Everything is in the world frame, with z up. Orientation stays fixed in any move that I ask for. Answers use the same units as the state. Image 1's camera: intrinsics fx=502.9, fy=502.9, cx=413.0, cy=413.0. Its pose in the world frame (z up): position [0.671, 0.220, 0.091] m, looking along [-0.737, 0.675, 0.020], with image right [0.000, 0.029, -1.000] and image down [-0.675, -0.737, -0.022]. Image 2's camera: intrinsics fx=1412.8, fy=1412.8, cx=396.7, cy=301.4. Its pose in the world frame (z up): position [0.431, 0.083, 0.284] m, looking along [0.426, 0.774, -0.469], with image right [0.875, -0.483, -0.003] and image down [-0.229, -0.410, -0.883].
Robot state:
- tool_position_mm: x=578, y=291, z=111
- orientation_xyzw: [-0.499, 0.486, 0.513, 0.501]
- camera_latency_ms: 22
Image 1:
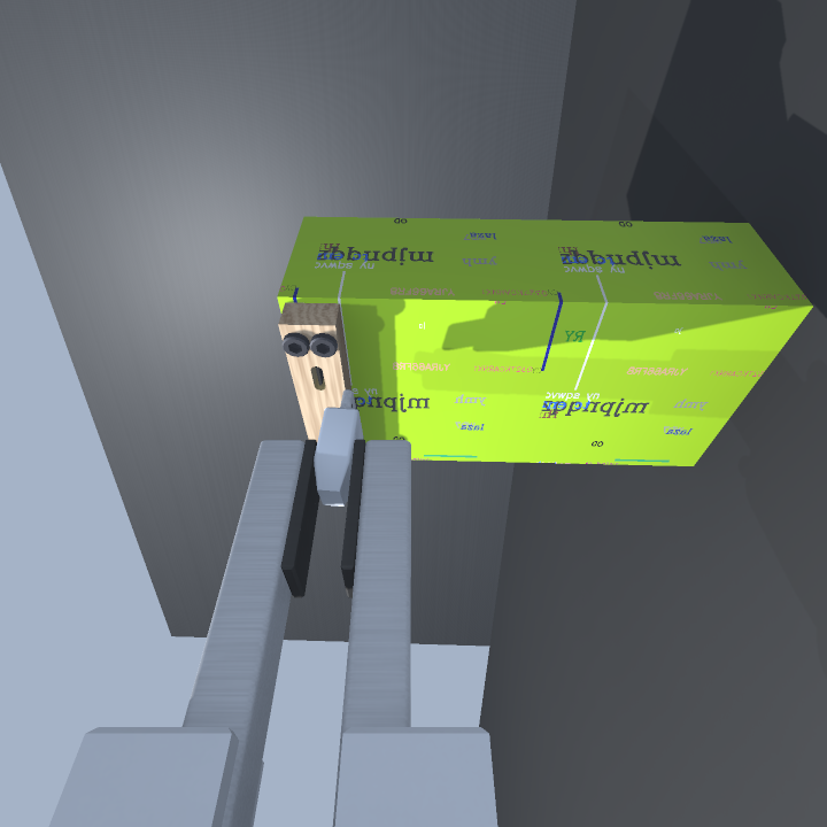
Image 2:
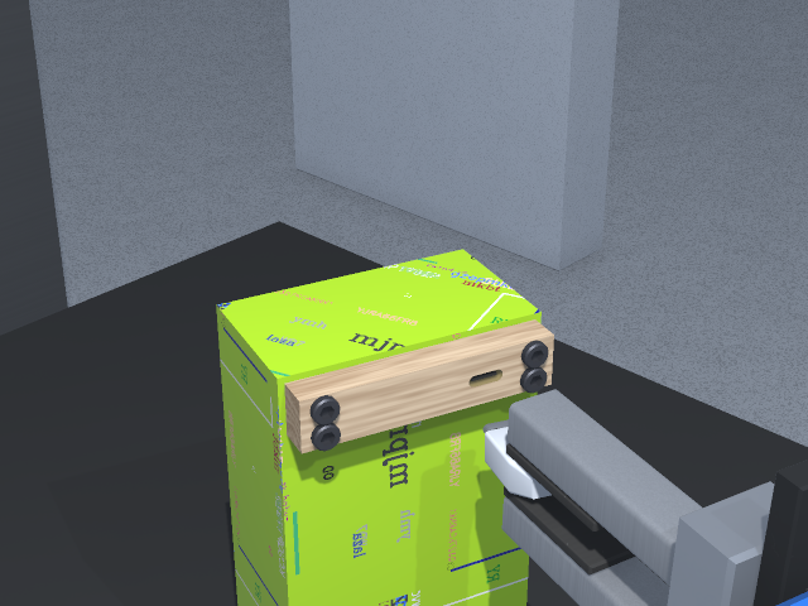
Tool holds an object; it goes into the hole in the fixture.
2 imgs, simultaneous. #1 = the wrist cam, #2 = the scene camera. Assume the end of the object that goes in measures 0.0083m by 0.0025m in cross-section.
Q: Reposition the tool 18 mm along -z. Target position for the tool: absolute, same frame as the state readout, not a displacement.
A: x=578, y=291, z=93

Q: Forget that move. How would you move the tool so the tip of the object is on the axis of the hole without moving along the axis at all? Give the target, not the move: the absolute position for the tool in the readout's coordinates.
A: x=578, y=291, z=120
